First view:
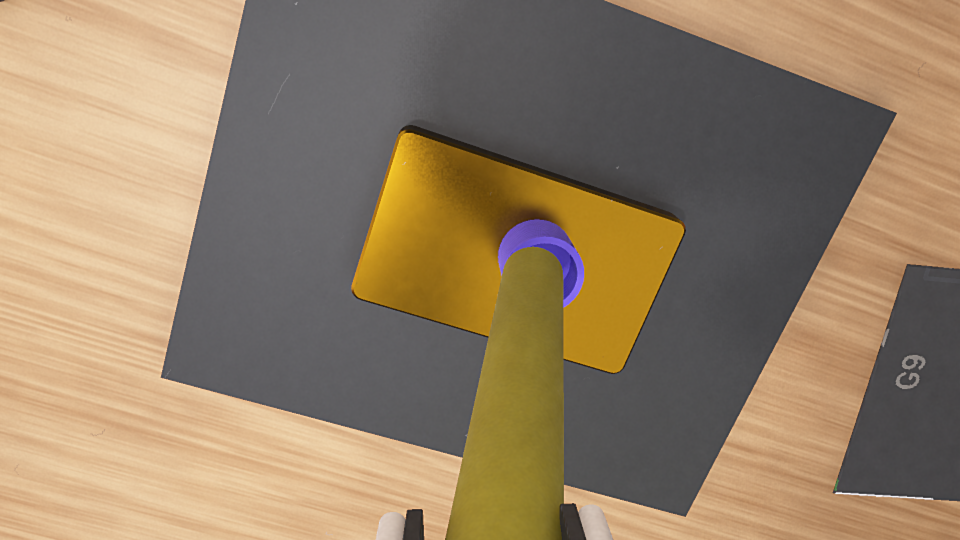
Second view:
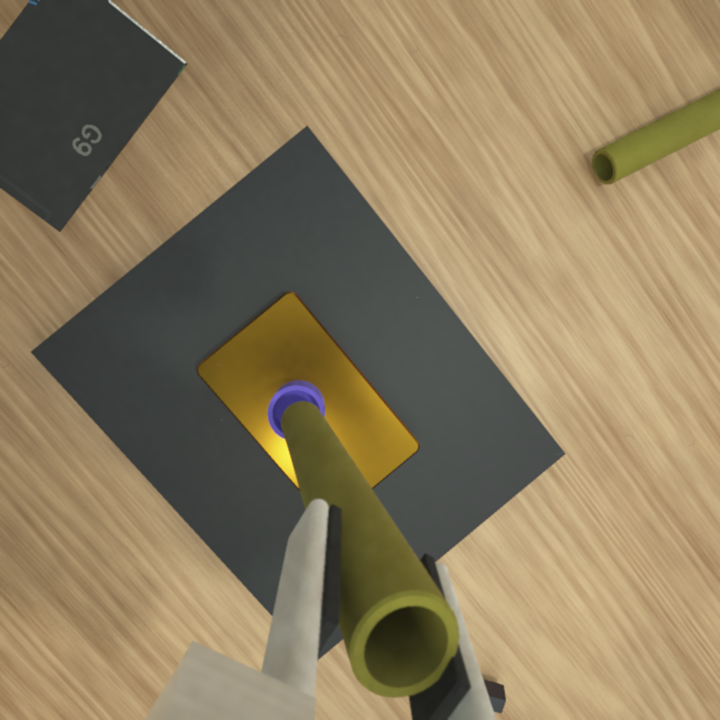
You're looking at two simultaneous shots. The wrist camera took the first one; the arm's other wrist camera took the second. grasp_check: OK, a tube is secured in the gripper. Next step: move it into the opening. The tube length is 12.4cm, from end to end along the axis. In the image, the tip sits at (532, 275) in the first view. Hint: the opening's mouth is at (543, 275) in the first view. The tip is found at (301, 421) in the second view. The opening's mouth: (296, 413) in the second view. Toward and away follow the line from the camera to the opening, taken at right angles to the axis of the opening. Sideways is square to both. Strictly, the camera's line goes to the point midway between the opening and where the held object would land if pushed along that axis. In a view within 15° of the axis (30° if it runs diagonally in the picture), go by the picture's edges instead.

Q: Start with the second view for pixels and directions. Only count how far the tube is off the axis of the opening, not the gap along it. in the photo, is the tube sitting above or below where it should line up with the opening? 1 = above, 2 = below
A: 2
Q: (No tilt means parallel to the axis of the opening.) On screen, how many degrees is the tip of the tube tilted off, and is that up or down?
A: 3°, up
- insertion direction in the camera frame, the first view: [-0.05, -0.33, 0.94]
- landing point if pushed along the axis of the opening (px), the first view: (531, 272)
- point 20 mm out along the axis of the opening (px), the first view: (555, 304)
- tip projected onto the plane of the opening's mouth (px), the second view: (302, 420)
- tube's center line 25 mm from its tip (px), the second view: (310, 440)
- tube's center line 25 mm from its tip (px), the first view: (528, 315)
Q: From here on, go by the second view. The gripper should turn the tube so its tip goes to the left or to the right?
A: So the tip goes to the right.
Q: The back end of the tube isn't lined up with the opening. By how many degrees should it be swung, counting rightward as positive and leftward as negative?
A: -9°
